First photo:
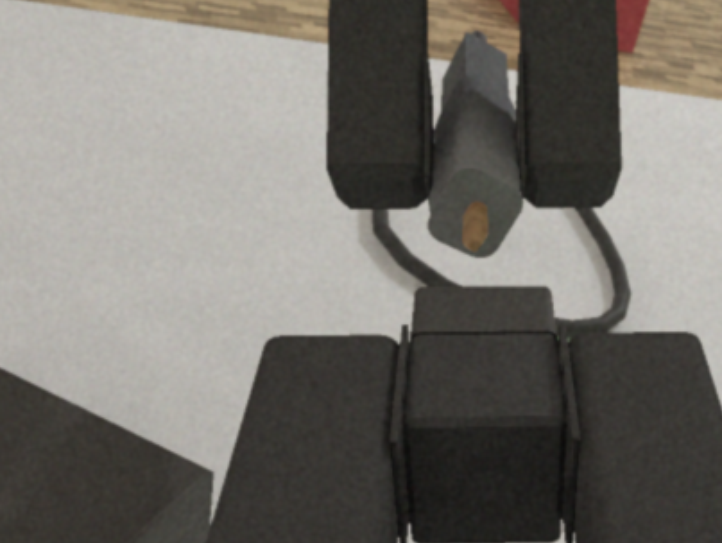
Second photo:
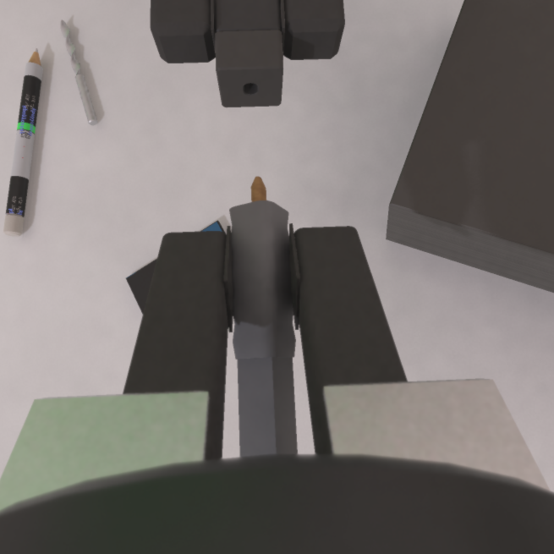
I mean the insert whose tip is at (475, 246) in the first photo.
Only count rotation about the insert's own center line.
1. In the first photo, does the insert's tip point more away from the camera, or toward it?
toward
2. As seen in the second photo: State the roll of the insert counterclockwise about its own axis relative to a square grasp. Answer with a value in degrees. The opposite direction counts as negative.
29
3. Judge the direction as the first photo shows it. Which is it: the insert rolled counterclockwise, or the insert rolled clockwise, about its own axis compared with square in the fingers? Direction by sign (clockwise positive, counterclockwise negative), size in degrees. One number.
29
